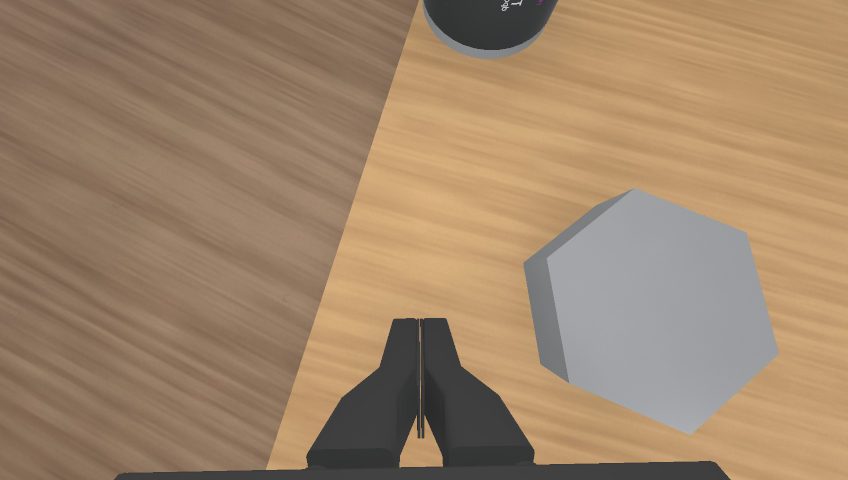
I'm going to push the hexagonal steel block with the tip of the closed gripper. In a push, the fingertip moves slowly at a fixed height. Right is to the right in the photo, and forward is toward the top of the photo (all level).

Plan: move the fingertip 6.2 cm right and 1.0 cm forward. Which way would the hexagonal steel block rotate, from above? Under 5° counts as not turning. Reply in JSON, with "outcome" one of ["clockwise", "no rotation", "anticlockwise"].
{"outcome": "no rotation"}
